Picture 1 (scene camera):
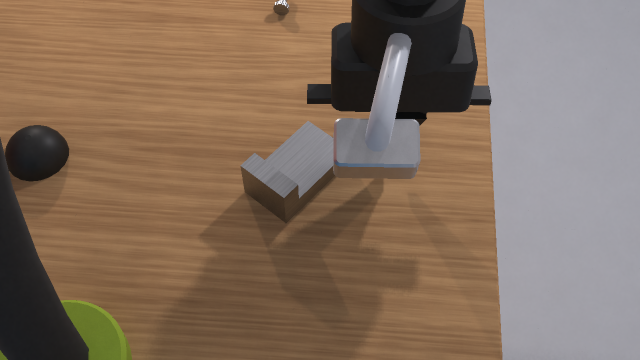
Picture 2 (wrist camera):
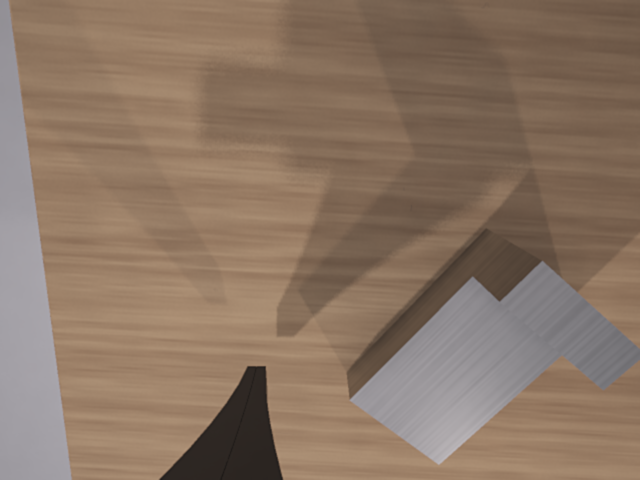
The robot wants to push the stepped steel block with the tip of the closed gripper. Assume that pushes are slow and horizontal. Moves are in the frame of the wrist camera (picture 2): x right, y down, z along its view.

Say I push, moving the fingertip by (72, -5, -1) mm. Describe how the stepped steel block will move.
It slides, and turns counterclockwise by about 35° (seen from above).

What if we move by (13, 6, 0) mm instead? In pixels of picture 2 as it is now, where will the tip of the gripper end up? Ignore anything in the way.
(296, 393)

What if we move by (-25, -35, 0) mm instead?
(188, 276)

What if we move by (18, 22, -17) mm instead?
(307, 467)
